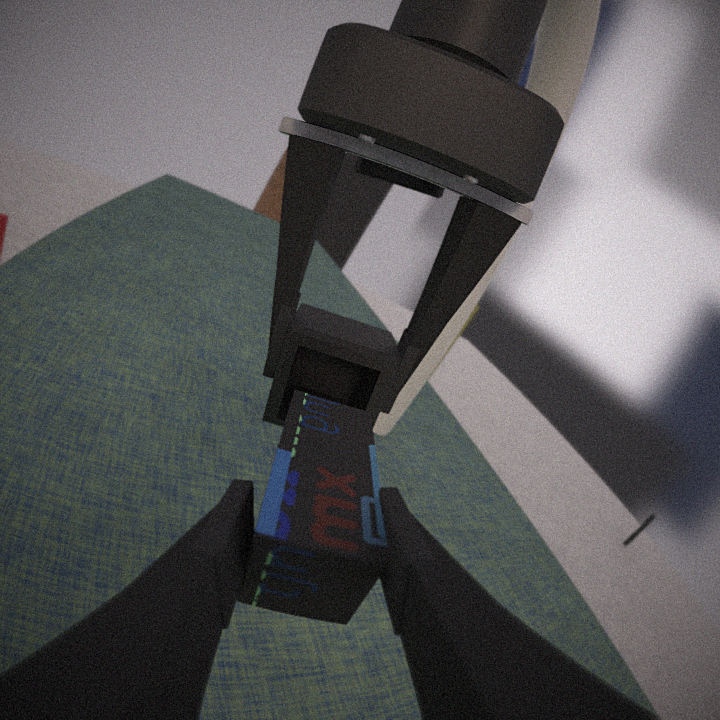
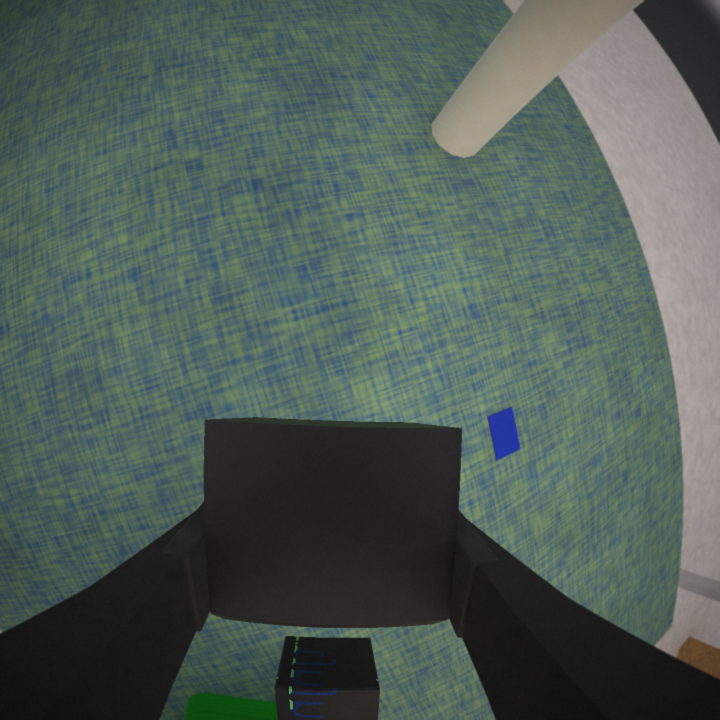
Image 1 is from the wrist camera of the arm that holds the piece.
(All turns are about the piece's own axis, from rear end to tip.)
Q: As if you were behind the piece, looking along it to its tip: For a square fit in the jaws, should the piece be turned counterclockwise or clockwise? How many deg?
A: counterclockwise, 14.2°
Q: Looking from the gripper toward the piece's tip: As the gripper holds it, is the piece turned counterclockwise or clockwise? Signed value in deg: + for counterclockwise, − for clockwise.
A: -14.2
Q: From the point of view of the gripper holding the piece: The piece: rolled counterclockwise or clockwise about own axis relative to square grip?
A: clockwise
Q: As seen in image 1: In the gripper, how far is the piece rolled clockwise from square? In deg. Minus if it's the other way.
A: 14.2
